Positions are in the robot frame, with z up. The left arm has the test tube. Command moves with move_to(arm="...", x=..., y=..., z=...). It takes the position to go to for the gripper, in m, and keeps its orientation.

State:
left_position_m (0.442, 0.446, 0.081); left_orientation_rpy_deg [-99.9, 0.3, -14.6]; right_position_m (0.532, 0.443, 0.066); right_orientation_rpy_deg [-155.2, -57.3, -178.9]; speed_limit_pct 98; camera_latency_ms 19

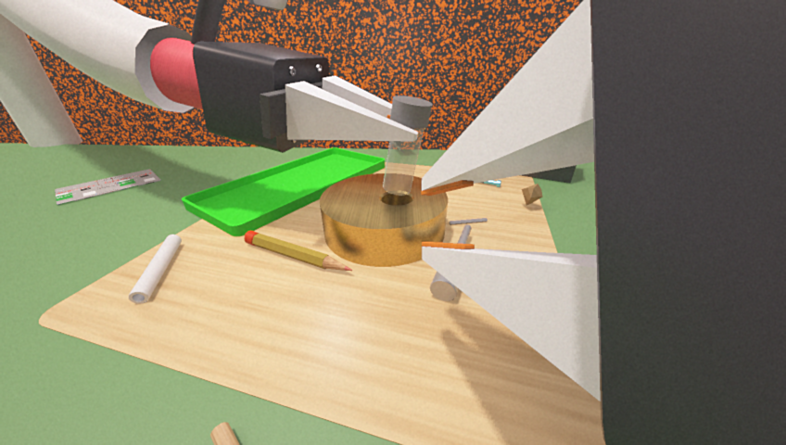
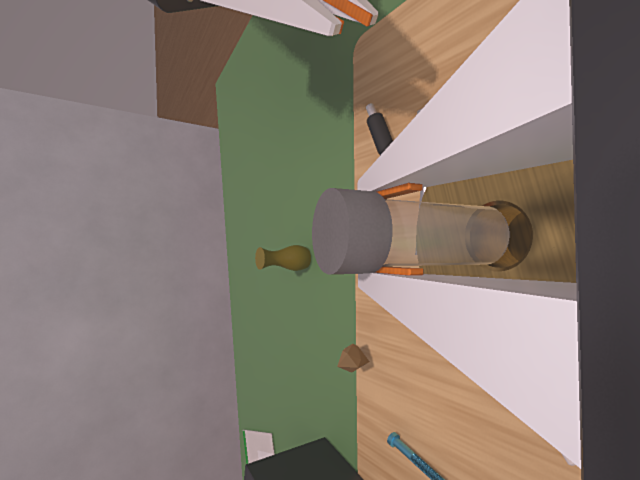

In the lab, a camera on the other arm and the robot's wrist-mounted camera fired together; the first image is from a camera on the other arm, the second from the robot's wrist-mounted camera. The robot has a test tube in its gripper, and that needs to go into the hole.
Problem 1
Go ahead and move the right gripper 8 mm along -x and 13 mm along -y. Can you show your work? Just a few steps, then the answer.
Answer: Now at (0.532, 0.443, 0.066)
Move by (-0.008, -0.013, 0.000)
x: 0.532 - 0.008 = 0.524
y: 0.443 - 0.013 = 0.430
z: 0.066 + 0.000 = 0.066
Answer: move_to(arm="right", x=0.524, y=0.430, z=0.066)
